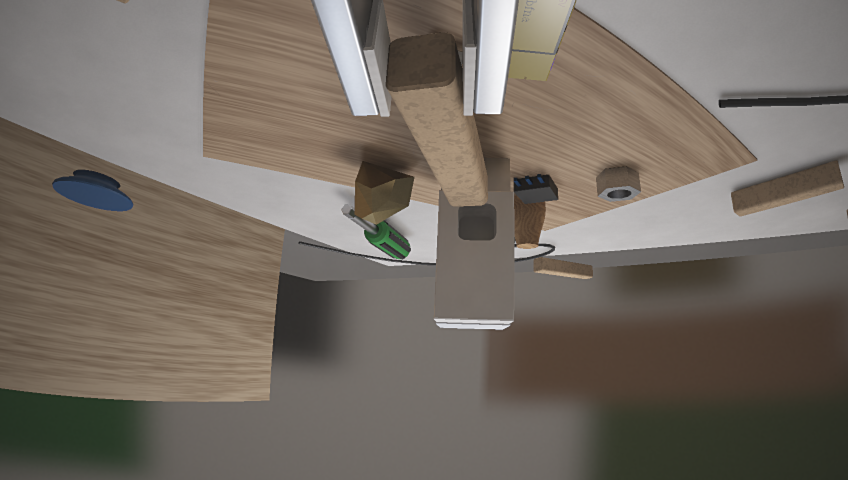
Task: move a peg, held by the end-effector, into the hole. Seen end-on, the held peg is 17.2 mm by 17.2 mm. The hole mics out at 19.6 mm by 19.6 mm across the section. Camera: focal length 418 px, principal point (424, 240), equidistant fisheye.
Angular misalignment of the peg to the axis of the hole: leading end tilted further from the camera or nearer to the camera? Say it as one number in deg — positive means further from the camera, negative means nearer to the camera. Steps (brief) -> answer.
Leading end at (468, 187)
50 mm back along its center line: (449, 135)
If it were straight, that would be at (468, 131)
The difference has a component of 4.2 px nearer to the camera
At about 2.63 px/mm, that's 4.2 / 2.63 = 1.6 mm
Its tail end leans asin(1.6 / 50) = 2° that way, so its leading end points further from the camera
Answer: 2

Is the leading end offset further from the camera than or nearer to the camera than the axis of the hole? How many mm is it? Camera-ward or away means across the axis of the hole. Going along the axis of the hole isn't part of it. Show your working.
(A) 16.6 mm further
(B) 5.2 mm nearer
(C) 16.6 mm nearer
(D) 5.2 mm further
Leading end at (468, 187), hole at (477, 221)
Gap along the axis ≈ 32.3 mm
Pushed straight in, it lands at (468, 211)
Its miss has a component of 9.8 px further from the camera
Scale that way ≈ 1.87 px/mm
Offset = 9.8 / 1.87 = 5.2 mm
Answer: D

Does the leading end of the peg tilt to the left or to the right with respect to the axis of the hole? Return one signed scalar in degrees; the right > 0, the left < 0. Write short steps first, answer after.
Leading end at (468, 187)
50 mm back along its center line: (449, 135)
If it were straight, that would be at (468, 131)
The difference has a component of 18.9 px to the left
At about 3.04 px/mm, that's 18.9 / 3.04 = 6.2 mm
Its tail end leans asin(6.2 / 50) = 7° that way, so its leading end points to the right
Answer: 7

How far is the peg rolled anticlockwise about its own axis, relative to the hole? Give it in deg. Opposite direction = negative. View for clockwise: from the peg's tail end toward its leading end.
1

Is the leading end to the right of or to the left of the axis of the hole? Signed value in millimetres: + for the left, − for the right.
4.9
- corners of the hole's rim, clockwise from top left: (458, 203), (496, 203), (496, 240), (457, 239)
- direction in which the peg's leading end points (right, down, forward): [0.22, 0.23, 0.95]
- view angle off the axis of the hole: 17°
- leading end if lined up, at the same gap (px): (478, 199)
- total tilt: 7°
